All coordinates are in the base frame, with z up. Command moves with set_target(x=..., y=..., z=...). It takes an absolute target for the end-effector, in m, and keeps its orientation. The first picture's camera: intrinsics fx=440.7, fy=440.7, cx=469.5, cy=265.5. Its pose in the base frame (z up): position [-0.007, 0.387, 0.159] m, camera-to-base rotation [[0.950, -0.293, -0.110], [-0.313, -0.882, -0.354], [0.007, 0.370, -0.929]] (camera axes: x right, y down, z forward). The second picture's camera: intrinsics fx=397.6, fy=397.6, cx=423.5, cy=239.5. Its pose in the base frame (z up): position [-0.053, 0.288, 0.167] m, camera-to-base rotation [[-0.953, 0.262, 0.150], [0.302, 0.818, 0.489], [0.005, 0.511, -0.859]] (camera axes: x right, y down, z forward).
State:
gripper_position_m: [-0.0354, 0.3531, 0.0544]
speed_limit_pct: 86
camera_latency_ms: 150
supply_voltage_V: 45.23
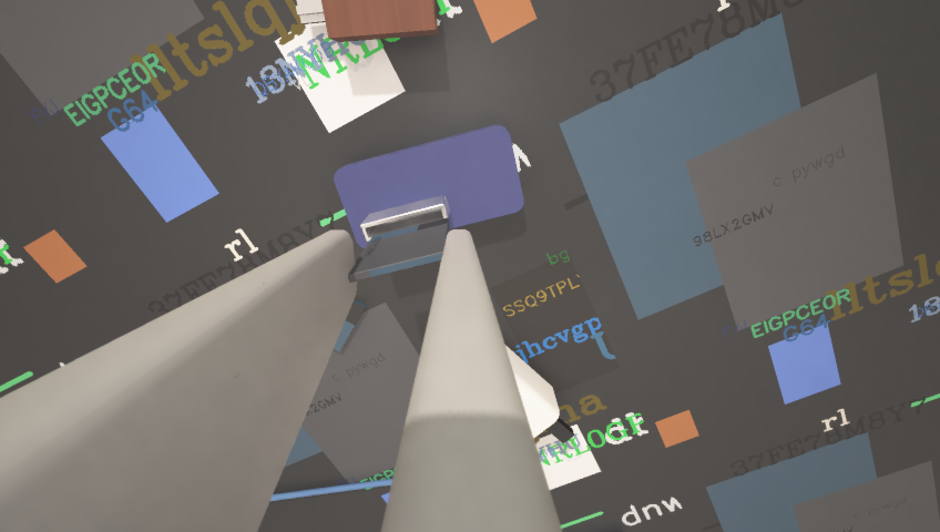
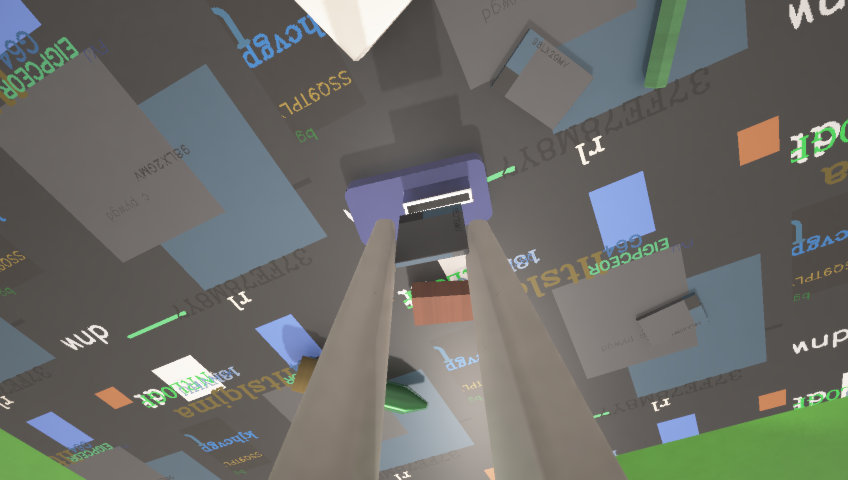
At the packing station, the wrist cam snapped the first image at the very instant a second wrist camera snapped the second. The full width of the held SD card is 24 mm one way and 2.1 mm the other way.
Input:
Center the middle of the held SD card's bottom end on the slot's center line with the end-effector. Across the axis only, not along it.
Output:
set_target(x=-0.0384, y=0.3540, z=0.0544)
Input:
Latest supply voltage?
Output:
45.23 V
